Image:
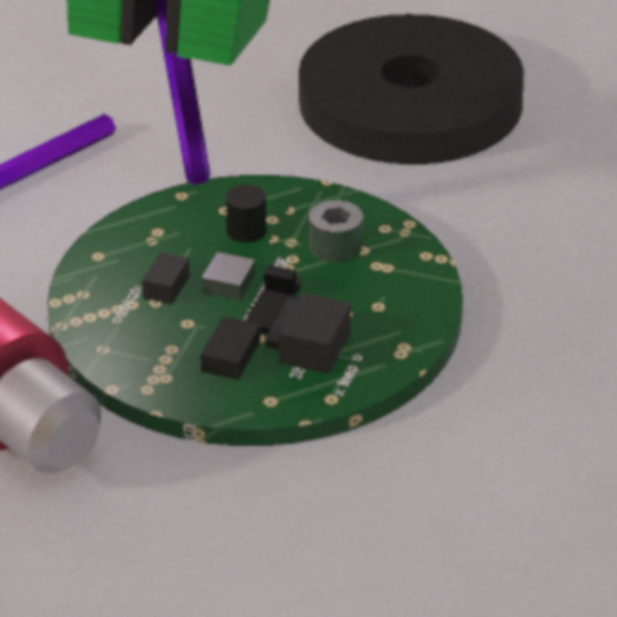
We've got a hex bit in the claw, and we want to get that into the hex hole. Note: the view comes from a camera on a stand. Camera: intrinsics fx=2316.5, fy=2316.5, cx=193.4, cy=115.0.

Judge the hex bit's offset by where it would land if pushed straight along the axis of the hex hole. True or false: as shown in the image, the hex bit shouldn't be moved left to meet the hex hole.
True

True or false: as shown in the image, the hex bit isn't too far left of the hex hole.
False

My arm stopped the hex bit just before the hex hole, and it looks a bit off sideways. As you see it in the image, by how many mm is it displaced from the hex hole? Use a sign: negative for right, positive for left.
+22 mm

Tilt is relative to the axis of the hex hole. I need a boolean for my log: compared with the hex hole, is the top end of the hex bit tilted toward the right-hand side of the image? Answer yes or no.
no

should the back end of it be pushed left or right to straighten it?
right

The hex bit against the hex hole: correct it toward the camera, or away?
toward the camera

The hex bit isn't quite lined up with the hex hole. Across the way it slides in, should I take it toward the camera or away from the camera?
toward

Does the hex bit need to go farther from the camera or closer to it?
Closer to the camera, by 9 mm.
